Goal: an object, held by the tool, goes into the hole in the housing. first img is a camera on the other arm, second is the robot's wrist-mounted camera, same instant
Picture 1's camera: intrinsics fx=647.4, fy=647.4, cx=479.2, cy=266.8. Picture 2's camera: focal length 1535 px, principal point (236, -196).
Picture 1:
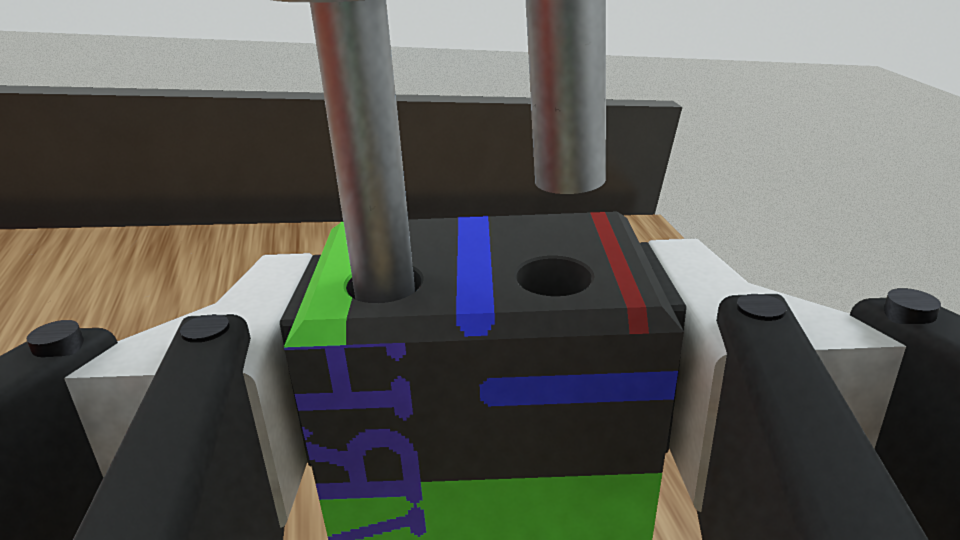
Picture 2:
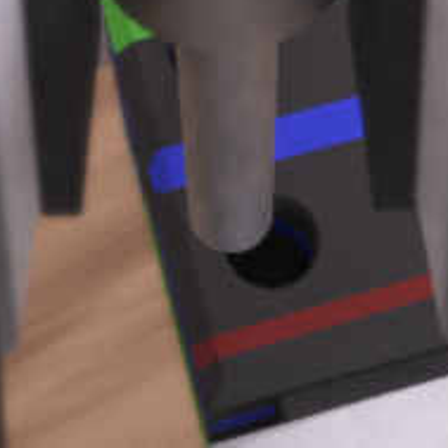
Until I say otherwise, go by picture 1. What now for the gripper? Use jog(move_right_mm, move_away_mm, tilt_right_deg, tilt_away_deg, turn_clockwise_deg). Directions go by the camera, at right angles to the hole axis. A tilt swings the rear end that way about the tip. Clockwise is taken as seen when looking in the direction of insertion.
jog(-1.3, 3.7, 3, 0, 0)
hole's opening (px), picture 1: (553, 274)
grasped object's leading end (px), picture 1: (570, 180)
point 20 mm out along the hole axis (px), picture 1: (558, 95)
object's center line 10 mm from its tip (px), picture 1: (567, 74)
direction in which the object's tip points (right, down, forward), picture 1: [0.09, 0.87, 0.49]
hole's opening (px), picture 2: (270, 240)
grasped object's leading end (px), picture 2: (230, 212)
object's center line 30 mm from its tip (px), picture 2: (226, 34)
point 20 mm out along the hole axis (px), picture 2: (274, 159)
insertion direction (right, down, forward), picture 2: [0.00, 0.55, 0.83]
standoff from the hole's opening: 12.9 mm
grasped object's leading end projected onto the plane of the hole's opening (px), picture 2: (231, 260)
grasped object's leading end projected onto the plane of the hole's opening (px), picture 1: (565, 292)

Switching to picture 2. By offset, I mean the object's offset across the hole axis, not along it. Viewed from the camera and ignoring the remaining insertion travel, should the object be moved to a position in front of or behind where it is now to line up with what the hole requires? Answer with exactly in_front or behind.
behind
